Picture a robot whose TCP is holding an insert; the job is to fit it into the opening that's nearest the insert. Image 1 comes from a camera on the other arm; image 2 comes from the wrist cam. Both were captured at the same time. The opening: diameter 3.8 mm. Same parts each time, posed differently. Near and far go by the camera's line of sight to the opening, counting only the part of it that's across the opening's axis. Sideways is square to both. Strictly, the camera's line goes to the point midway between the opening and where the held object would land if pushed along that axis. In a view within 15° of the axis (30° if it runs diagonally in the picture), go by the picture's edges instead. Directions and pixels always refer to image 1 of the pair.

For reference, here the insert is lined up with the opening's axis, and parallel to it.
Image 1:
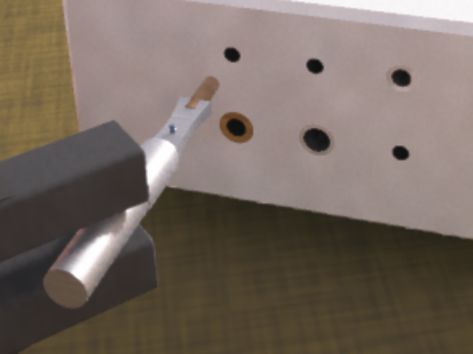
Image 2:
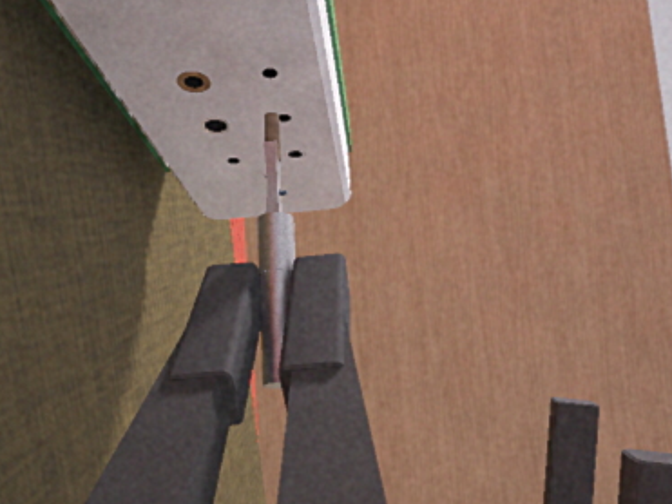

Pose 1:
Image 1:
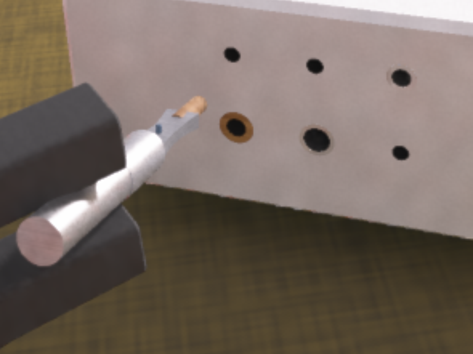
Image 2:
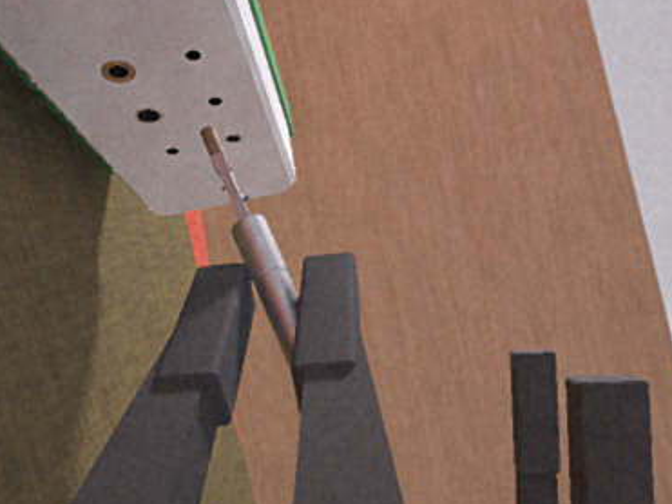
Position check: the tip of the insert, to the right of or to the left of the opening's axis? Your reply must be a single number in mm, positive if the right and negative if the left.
0.4
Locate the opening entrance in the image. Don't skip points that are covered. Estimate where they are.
[232, 54]
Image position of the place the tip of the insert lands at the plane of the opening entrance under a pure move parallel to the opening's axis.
[235, 52]

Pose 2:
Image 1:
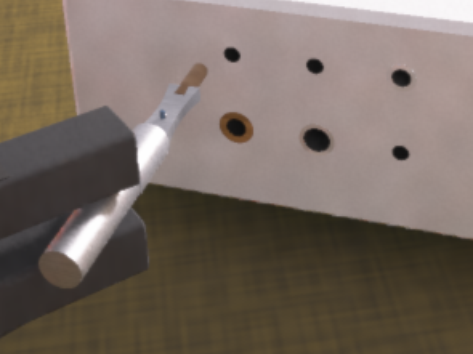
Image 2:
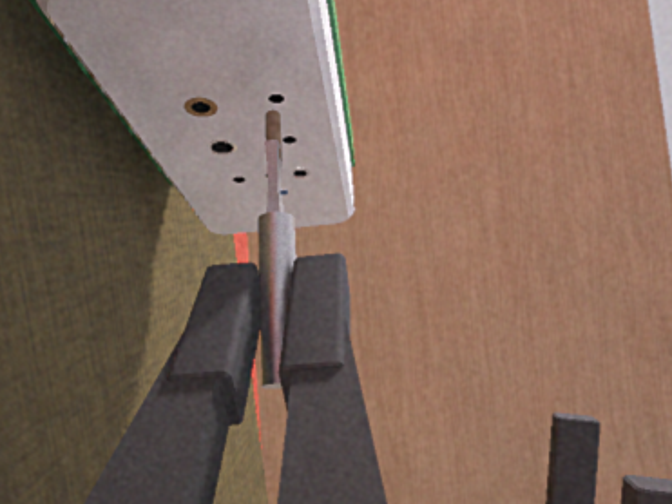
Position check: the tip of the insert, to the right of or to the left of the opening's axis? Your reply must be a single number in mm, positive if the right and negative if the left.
-3.5
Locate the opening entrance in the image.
[232, 54]
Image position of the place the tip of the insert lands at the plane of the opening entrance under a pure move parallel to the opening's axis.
[213, 53]

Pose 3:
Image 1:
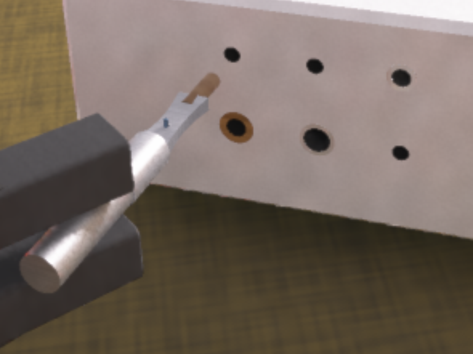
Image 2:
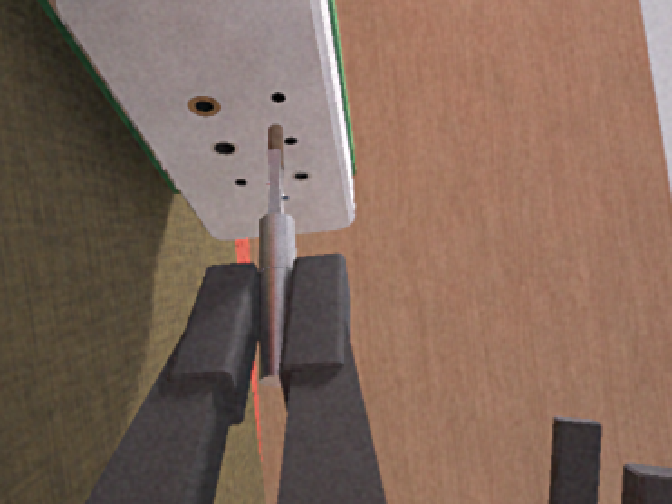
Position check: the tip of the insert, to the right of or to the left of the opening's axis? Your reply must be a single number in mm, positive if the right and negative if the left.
-0.2
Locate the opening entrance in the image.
[232, 54]
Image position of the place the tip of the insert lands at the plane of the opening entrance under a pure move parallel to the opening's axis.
[228, 57]
